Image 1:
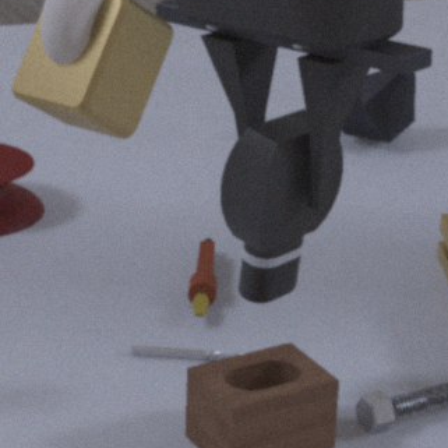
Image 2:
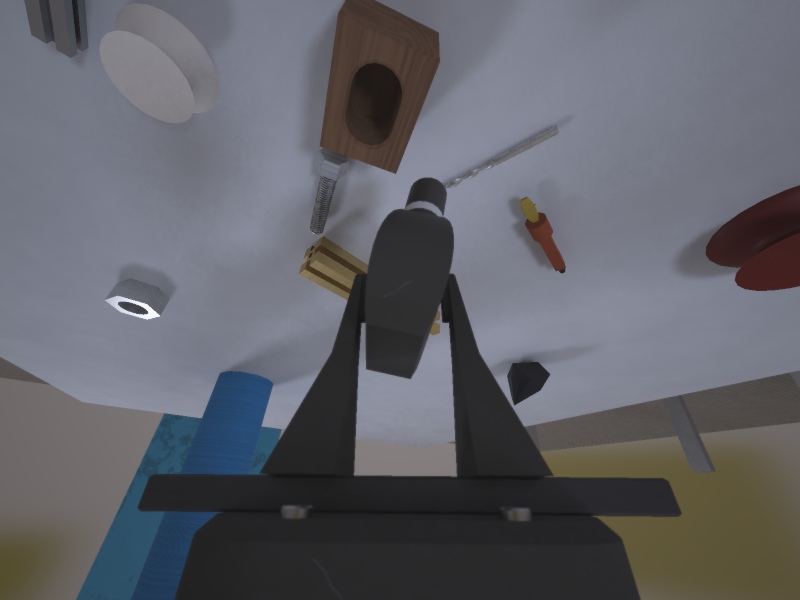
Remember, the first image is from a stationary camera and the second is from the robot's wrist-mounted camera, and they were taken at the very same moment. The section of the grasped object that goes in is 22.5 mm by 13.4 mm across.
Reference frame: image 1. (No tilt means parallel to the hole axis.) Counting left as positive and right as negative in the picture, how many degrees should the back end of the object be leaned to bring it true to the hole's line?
4°

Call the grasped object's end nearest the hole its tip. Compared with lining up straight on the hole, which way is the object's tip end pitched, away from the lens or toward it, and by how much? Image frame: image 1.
Away from the lens, 7°

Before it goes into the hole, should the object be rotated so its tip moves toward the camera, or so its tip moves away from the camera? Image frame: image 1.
It should be rotated so its tip moves toward the camera.

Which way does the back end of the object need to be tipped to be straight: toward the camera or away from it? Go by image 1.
The back end needs to be tipped away from the camera.

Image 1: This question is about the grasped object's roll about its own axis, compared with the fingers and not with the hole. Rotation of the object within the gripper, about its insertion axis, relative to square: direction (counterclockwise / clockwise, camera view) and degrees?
clockwise, 6°

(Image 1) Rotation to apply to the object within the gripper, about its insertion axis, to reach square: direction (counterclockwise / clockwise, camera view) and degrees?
counterclockwise, 6°

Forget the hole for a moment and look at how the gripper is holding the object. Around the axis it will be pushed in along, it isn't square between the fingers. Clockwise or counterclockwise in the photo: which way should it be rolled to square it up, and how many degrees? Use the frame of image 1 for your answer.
counterclockwise, 6 degrees

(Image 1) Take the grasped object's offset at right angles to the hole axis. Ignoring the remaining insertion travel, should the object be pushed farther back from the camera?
No.

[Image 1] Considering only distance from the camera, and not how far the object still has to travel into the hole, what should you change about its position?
Move it closer to the camera

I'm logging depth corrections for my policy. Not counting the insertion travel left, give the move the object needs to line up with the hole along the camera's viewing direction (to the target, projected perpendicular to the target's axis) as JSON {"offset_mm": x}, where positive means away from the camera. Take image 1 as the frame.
{"offset_mm": -31.9}

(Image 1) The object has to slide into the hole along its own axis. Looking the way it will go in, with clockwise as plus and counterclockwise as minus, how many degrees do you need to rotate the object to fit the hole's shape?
+15°
